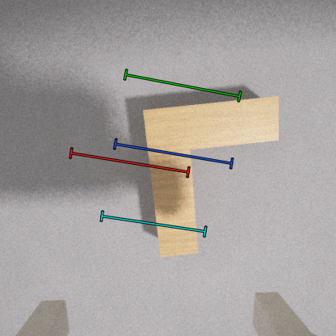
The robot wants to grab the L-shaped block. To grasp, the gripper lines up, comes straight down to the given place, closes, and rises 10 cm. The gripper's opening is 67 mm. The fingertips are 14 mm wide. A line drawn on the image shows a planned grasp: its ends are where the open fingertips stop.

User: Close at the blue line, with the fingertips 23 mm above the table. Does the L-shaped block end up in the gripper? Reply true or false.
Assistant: true
